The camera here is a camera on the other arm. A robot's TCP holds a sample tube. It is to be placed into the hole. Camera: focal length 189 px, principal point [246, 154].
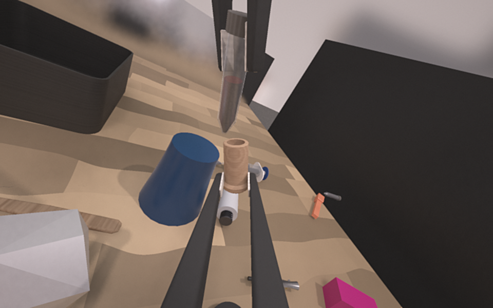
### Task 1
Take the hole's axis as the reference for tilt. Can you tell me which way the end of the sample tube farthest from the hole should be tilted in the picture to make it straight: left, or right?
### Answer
Left
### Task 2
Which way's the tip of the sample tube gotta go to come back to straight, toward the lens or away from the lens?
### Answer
Toward
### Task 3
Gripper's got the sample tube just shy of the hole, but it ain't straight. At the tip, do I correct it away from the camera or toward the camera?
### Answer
Toward
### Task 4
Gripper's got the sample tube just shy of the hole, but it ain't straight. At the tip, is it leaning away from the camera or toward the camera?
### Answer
Away
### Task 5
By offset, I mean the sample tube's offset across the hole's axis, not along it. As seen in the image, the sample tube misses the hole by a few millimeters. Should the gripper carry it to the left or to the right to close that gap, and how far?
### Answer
To the right, 6.3 mm
